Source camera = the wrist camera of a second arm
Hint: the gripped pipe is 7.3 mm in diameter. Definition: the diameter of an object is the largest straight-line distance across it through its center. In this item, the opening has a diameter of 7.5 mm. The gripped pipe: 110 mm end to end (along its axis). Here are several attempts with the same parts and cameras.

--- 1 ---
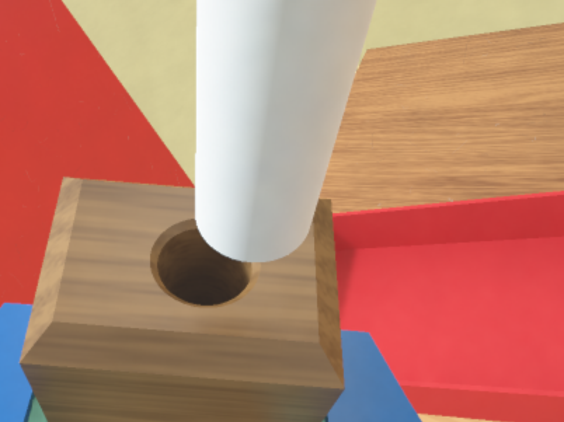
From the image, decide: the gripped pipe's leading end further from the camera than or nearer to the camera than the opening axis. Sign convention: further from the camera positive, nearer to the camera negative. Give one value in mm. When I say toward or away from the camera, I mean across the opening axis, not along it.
-2

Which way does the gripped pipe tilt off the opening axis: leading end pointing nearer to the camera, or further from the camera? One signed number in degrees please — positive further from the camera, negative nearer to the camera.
3

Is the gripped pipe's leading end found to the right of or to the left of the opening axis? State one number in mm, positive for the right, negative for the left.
3

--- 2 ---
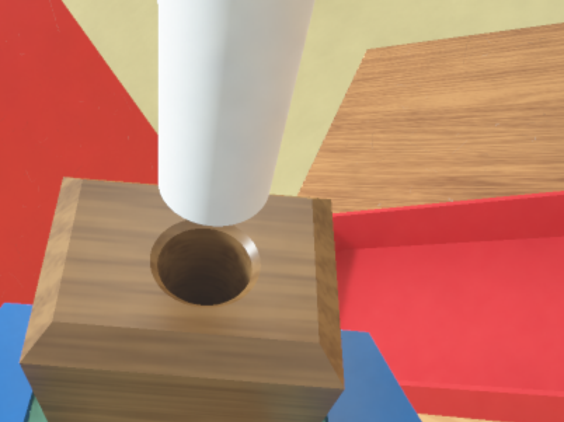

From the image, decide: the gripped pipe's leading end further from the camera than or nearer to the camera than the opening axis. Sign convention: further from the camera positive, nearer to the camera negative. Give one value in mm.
0

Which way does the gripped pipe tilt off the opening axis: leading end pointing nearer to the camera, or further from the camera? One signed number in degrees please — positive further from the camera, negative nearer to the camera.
0

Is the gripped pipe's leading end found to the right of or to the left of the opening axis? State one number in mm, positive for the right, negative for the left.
0

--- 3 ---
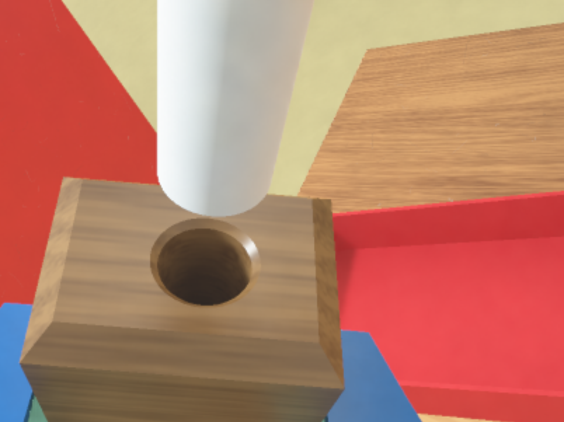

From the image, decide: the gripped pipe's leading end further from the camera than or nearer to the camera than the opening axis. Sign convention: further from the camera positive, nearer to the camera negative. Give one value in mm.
0

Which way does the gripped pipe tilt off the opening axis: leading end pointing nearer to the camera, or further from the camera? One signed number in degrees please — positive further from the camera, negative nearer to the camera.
0

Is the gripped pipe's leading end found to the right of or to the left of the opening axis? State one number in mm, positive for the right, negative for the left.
0

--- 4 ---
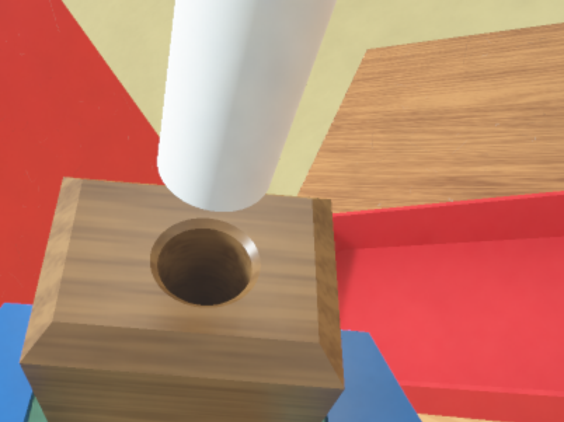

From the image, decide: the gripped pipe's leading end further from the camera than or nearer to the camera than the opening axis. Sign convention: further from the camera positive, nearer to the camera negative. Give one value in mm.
0

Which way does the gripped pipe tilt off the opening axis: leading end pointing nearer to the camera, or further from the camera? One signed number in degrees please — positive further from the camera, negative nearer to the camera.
0

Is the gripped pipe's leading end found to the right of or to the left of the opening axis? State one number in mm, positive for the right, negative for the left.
0

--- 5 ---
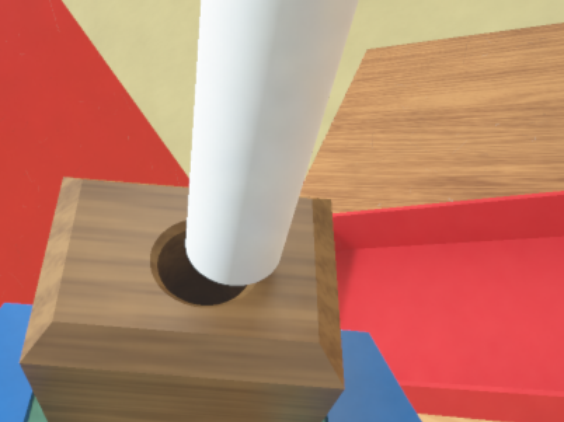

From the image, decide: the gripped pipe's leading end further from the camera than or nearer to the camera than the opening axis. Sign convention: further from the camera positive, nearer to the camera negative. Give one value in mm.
0

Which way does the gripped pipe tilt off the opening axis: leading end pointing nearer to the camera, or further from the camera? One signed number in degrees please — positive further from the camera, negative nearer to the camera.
0

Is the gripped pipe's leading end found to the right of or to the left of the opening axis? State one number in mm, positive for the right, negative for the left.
2

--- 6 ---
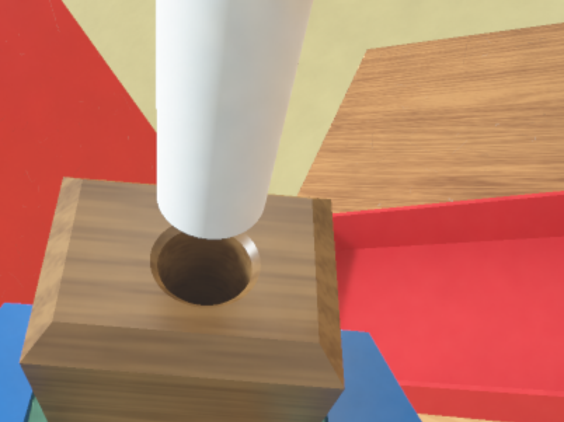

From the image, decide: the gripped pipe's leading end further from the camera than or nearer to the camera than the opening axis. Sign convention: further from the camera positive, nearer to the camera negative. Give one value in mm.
0

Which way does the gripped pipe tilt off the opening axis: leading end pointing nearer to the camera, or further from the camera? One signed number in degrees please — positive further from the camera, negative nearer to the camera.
0

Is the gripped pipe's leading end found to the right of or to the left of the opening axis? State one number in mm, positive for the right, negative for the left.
0

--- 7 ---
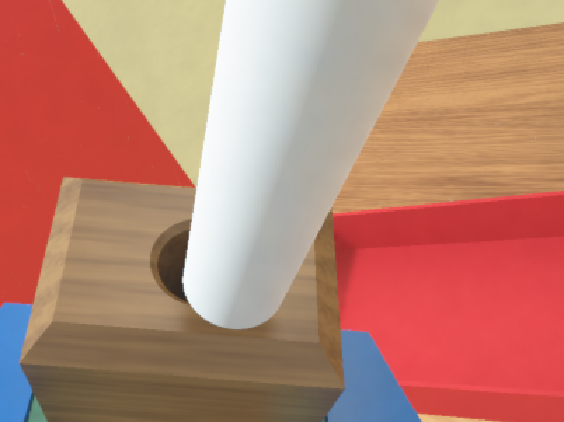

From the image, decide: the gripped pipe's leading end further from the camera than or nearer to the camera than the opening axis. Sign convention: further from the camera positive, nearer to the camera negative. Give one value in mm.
-3

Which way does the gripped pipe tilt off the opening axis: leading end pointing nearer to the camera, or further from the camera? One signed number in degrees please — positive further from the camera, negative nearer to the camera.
5

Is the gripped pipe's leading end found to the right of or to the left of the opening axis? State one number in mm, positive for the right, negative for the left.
2

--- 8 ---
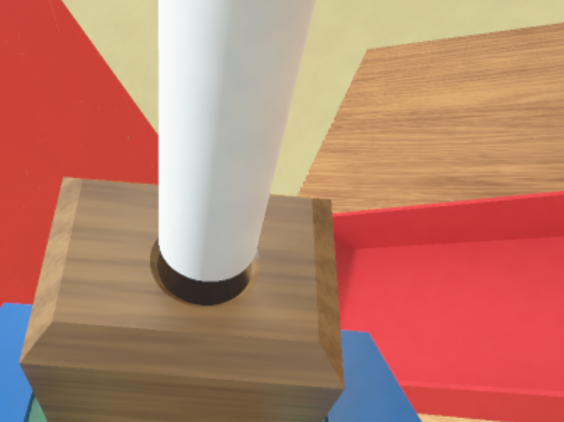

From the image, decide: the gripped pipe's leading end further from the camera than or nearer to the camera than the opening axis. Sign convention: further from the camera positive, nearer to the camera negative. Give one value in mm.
0

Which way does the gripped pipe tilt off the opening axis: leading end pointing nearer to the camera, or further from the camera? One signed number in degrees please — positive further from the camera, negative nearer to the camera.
0

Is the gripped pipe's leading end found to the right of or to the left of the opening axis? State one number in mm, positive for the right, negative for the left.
0
